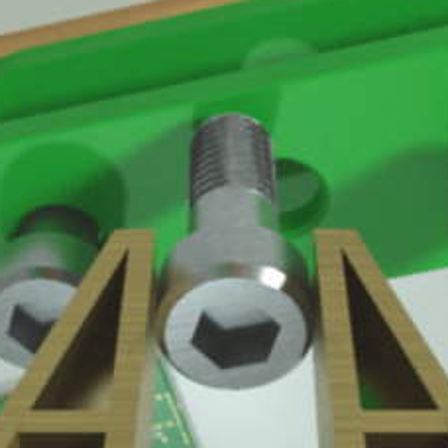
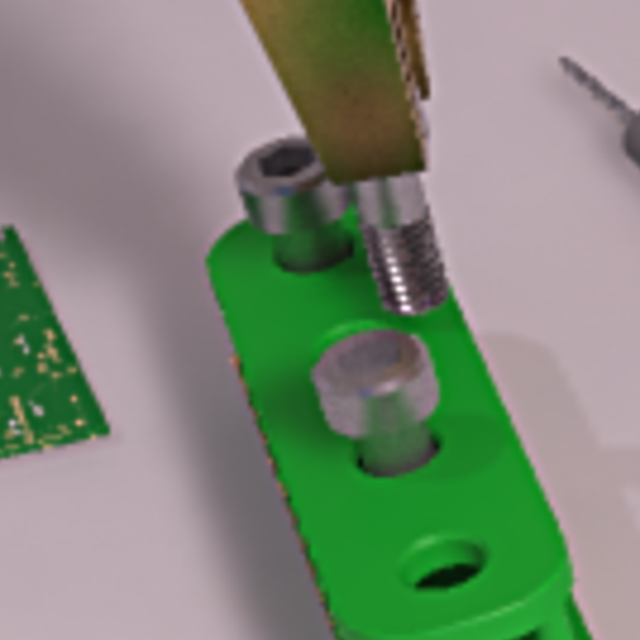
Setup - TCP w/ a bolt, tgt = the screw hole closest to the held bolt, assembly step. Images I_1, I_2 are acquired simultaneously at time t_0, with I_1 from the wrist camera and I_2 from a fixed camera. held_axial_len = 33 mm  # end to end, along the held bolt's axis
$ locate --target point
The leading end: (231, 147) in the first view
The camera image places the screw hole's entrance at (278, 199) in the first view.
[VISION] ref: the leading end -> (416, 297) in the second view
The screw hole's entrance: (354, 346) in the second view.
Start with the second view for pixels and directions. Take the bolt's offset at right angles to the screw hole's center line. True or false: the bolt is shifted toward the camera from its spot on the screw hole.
False
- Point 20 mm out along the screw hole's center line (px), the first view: (284, 308)
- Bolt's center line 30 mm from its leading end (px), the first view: (235, 315)
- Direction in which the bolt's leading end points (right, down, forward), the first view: [-0.01, -0.45, 0.90]
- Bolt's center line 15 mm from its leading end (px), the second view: (391, 208)
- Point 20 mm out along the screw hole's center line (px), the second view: (317, 226)
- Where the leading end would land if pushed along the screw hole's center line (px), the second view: (421, 313)
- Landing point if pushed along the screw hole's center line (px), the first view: (231, 134)
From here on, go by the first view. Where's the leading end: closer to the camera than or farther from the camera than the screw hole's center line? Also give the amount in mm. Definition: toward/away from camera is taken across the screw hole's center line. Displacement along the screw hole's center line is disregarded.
Closer, 9.5 mm
